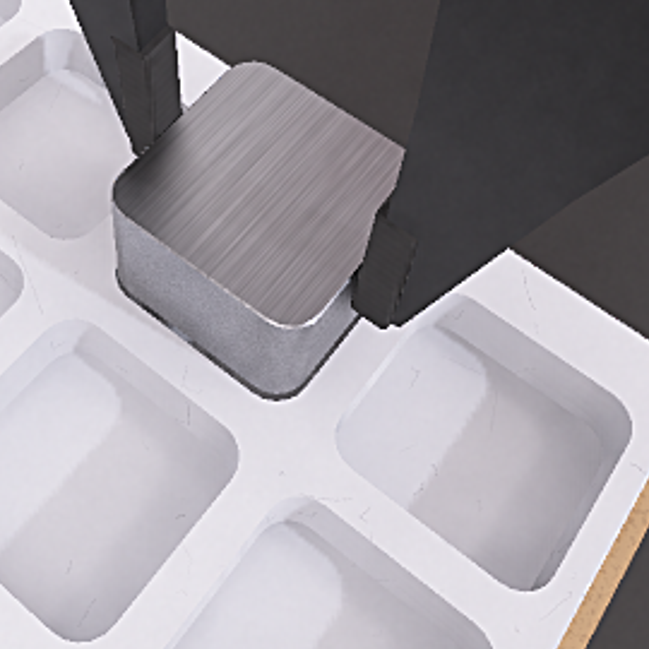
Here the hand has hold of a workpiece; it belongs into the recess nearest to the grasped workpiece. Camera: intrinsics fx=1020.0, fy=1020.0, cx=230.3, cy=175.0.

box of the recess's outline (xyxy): [100, 140, 410, 416]
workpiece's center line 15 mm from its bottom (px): [266, 215]
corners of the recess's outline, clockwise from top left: [100, 276], [239, 140], [410, 256], [282, 416]
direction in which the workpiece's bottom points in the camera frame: [-0.04, 0.56, 0.83]

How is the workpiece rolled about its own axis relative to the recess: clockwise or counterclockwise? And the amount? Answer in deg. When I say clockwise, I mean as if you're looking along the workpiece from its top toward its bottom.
0°
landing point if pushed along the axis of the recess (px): [258, 266]
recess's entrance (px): [259, 266]
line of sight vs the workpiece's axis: 29°
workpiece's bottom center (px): [259, 260]
